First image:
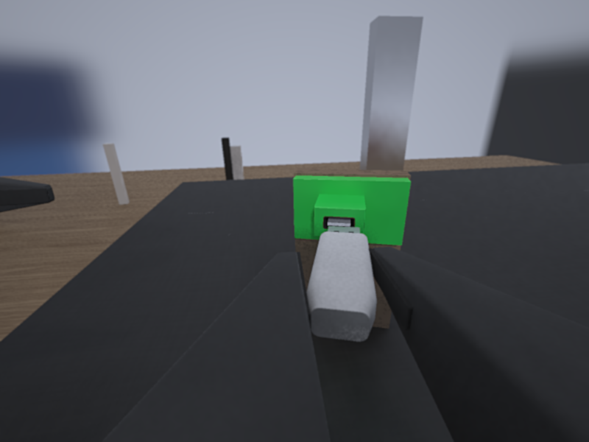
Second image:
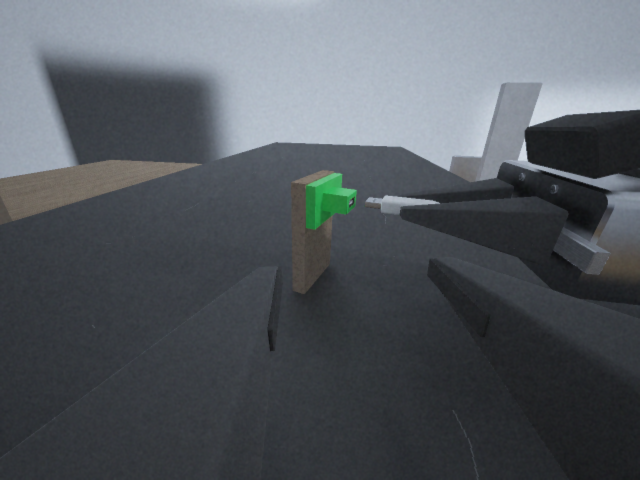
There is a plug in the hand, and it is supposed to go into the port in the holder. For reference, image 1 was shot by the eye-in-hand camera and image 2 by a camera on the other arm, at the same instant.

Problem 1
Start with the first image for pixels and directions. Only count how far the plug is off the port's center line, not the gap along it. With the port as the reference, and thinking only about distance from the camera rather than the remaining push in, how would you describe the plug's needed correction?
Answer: Further from the camera
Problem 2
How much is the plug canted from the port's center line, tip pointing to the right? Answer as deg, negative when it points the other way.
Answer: -1
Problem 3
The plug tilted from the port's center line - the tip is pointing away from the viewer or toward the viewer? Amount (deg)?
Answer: 1° away
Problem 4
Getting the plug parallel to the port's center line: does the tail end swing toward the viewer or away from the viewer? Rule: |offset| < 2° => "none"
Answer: none
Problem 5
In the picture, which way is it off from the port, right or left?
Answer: right
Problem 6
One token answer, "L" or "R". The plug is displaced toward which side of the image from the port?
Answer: R
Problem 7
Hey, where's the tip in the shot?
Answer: [343, 231]
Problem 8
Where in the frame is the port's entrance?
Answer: [338, 223]
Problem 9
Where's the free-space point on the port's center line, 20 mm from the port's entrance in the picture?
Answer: [336, 244]
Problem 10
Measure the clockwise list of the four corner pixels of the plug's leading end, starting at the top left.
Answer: [328, 225], [360, 227], [359, 238], [328, 236]
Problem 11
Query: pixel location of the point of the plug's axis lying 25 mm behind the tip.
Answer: [342, 263]
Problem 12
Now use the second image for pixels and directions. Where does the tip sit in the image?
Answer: [366, 202]
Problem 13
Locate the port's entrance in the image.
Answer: [351, 201]
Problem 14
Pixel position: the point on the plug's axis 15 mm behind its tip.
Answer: [387, 204]
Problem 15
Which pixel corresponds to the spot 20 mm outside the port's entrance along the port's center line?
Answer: [378, 205]
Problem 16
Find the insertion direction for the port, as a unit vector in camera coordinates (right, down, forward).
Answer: [-0.91, -0.19, 0.37]
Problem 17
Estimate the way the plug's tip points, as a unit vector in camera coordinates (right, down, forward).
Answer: [-0.91, -0.16, 0.37]
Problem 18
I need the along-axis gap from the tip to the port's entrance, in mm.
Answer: 10.9
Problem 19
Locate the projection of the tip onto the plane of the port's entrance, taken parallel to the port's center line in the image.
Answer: [352, 200]
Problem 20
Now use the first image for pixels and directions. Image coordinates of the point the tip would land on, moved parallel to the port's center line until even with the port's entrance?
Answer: [344, 221]
